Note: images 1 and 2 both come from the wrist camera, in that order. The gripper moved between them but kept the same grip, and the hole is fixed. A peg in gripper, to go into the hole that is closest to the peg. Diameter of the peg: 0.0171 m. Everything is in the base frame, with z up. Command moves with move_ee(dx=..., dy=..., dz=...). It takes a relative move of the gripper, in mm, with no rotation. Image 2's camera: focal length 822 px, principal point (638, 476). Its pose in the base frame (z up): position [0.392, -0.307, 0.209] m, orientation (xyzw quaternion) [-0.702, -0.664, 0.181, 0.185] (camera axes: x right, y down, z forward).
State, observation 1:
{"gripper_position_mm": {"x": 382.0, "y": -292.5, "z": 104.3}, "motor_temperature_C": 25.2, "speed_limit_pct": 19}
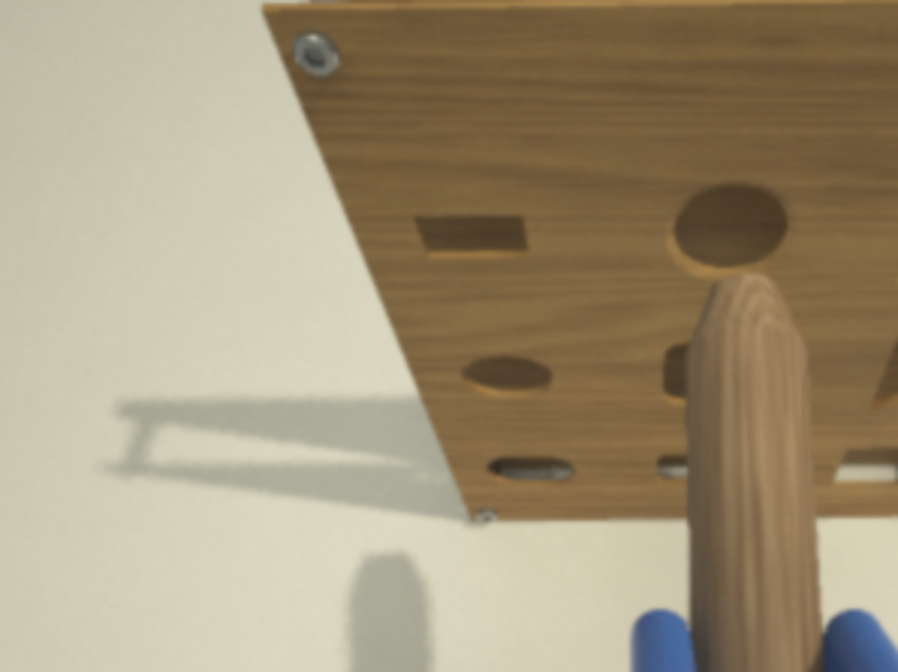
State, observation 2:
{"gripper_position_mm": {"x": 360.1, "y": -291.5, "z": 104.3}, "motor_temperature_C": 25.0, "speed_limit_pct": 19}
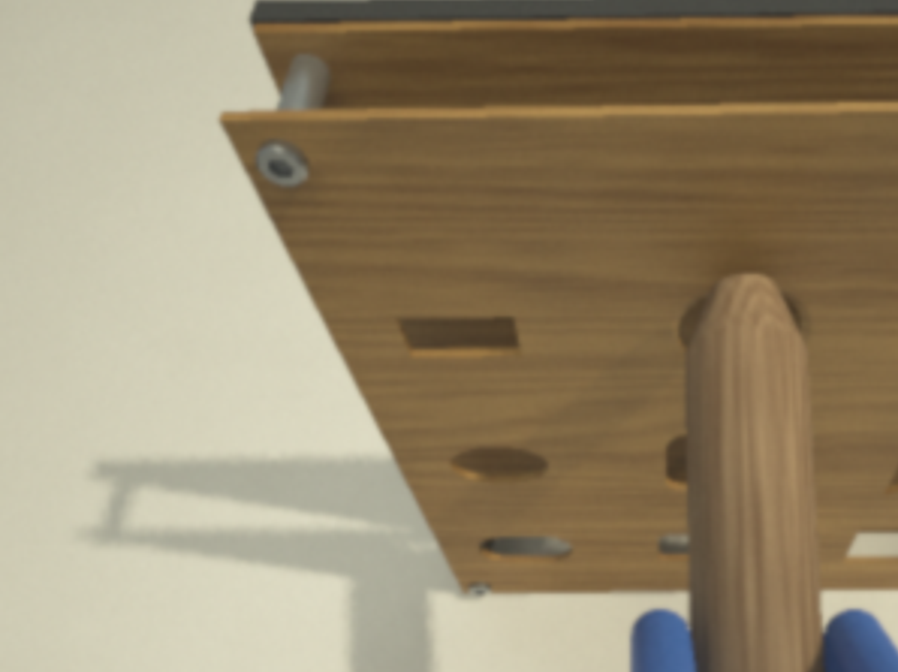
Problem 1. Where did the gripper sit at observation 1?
{"x": 382.0, "y": -292.5, "z": 104.3}
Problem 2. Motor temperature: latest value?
25.0 C
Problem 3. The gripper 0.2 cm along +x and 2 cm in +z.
move_ee(dx=2.0, dy=0.0, dz=20.0)
